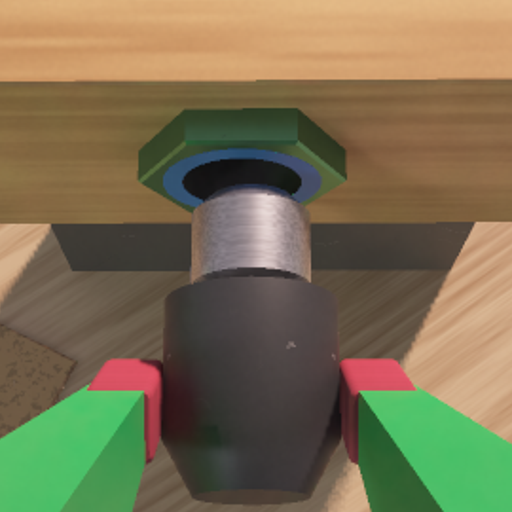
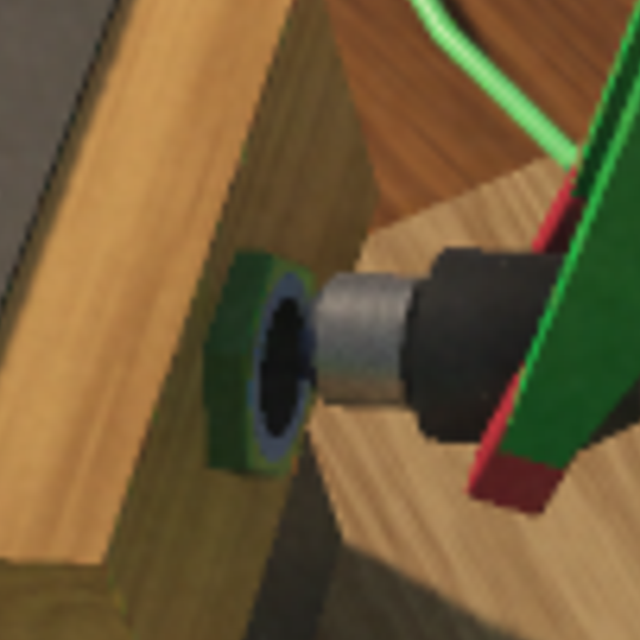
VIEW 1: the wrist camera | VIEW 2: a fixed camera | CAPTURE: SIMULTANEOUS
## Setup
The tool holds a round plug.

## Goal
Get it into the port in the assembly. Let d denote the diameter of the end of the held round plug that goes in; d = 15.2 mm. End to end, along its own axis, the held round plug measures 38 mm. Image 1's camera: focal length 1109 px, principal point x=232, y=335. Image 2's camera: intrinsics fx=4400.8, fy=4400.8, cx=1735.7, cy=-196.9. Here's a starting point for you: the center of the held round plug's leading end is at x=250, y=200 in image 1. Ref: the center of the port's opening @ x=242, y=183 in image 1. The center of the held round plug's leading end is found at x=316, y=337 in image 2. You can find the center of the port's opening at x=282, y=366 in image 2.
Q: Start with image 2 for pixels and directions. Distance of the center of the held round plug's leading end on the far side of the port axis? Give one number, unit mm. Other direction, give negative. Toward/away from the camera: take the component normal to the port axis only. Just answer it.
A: -2.8
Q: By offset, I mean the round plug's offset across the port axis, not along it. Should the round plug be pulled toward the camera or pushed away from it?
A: pushed
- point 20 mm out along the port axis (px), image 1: x=241, y=326
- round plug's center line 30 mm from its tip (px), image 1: x=251, y=430
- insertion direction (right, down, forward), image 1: [0.00, -0.96, 0.27]
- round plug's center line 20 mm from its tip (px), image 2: x=493, y=346
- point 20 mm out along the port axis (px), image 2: x=459, y=376
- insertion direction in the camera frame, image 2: [-1.00, -0.05, -0.01]
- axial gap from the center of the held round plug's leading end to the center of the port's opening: 4.3 mm
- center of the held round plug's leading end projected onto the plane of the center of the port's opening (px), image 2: x=277, y=335
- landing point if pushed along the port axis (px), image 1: x=250, y=169
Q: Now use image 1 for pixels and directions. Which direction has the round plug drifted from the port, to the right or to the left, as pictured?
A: It has drifted to the right.
